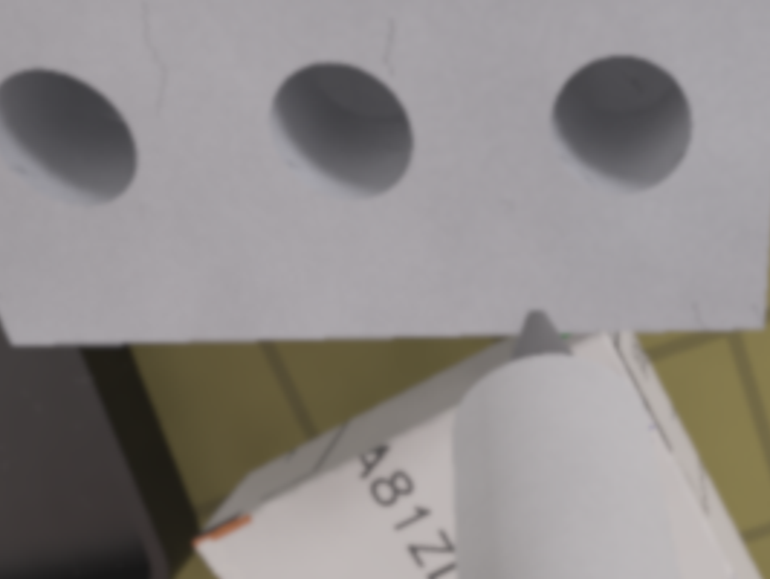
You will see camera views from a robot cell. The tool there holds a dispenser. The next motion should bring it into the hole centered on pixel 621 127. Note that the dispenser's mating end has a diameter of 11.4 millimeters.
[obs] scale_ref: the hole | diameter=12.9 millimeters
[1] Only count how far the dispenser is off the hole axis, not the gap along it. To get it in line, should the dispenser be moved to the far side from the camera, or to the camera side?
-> To the camera side, 17 mm.
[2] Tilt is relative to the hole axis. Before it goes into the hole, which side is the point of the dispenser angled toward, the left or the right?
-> It's angled toward the left.
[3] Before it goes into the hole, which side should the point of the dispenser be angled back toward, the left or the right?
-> It should be angled back toward the right.
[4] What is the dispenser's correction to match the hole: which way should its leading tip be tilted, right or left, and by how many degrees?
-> Right, 6 degrees
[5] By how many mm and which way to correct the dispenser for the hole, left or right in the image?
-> 7 mm right
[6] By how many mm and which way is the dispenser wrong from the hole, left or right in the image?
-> 7 mm left
